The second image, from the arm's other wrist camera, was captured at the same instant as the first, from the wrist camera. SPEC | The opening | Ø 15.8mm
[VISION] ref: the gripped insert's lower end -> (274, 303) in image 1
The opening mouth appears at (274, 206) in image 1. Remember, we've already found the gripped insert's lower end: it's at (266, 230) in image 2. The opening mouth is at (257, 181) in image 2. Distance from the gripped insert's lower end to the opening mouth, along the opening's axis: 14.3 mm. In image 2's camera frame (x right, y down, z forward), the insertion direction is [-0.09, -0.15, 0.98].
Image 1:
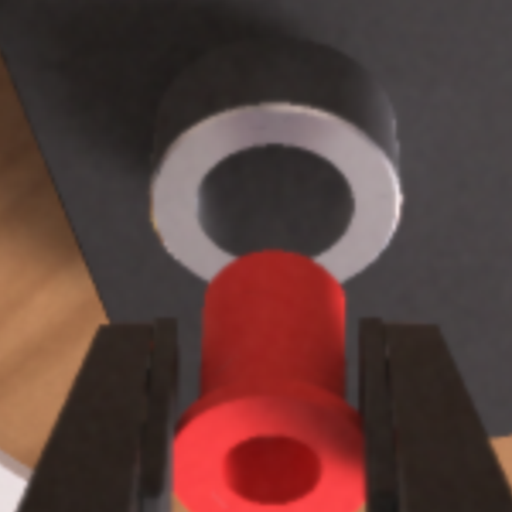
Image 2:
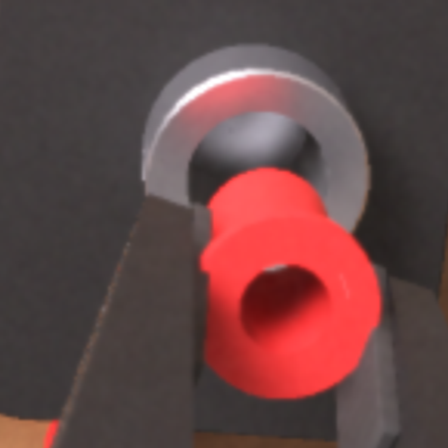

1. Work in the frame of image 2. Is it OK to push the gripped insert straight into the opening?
Yes. It's lined up and straight, so guide it straight in.
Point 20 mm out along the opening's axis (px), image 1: (273, 352)
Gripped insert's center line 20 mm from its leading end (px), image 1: (271, 469)
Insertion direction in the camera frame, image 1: [0.01, -0.54, 0.84]
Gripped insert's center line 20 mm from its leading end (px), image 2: (285, 307)
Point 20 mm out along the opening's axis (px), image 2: (273, 245)
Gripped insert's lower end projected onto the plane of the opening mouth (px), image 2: (255, 185)
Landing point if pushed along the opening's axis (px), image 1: (275, 201)
